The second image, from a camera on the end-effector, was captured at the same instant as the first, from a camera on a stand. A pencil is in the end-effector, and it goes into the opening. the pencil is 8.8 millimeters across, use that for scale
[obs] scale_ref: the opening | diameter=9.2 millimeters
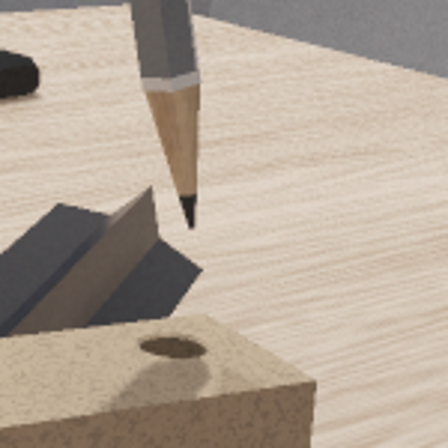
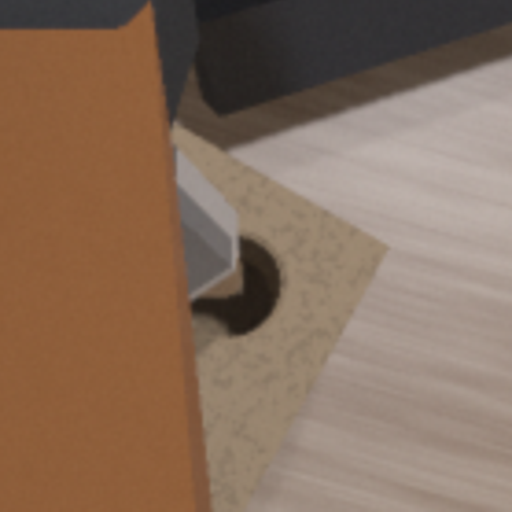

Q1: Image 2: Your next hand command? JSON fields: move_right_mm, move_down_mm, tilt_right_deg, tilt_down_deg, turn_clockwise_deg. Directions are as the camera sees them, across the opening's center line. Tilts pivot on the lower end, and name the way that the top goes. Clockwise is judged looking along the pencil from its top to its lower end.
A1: {"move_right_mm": -0.4, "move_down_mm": -1.2, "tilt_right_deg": 12, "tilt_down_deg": 6, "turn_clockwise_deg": 0}
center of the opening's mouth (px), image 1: [173, 345]
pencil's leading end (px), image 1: [192, 228]
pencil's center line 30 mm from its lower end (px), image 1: [161, 12]
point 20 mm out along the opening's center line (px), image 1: [184, 204]
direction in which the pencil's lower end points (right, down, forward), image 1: [0.11, 0.90, 0.42]
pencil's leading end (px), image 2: [238, 290]
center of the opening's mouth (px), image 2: [231, 286]
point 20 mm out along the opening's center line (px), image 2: [234, 274]
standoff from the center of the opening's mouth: 16.9 mm
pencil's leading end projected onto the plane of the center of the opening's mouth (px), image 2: [235, 299]
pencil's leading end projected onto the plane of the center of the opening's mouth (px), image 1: [182, 346]

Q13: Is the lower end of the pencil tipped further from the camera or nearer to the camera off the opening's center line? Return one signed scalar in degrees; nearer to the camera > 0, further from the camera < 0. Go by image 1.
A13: -7

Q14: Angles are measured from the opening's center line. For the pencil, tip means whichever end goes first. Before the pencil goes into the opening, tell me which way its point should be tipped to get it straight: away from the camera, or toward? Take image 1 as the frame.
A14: Toward
